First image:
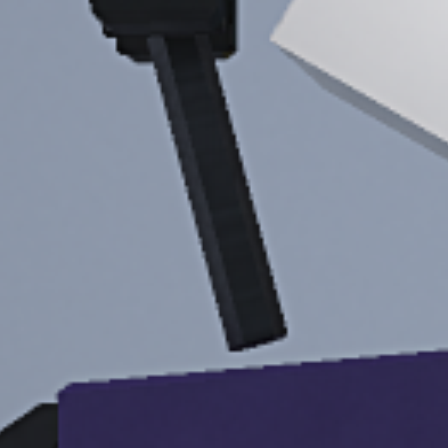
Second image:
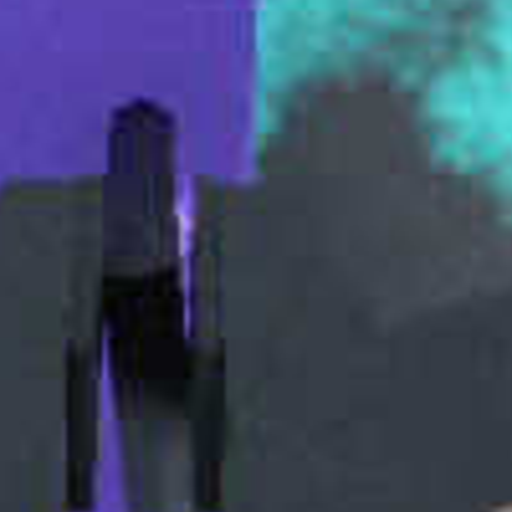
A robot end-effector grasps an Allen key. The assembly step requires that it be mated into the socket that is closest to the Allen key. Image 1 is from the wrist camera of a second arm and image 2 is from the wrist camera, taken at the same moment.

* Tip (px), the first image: [259, 345]
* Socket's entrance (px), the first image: [262, 367]
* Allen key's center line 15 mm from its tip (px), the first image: [216, 183]
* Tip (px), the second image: [140, 141]
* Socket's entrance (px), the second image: [141, 131]
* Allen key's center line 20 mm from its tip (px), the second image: [141, 221]
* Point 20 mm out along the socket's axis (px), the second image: [138, 265]
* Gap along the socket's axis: 0.20 cm
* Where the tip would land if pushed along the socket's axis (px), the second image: [141, 130]
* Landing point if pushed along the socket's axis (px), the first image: [260, 367]
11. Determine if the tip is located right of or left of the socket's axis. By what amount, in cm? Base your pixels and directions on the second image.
0.00 cm
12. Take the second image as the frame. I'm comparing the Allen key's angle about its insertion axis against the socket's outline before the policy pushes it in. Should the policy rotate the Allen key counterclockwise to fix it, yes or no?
No.
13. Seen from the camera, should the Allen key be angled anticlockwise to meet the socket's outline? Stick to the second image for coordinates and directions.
No
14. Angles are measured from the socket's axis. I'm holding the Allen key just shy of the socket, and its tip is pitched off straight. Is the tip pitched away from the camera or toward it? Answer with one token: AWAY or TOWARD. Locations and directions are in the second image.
AWAY
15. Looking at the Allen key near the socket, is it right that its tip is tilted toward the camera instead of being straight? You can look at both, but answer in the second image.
No
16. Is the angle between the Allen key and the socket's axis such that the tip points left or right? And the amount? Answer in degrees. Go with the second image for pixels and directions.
1 degree left
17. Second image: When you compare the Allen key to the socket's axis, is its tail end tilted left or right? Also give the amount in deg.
1 degree right
